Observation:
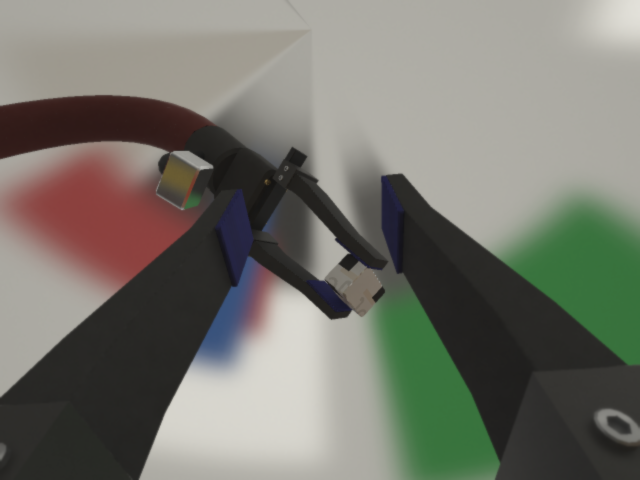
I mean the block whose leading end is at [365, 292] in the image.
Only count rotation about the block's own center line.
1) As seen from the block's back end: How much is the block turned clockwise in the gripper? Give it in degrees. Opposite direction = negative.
-23

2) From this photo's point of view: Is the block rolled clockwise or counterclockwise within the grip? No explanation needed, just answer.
Clockwise

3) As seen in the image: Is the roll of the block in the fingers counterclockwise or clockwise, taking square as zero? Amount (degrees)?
Clockwise, 23°
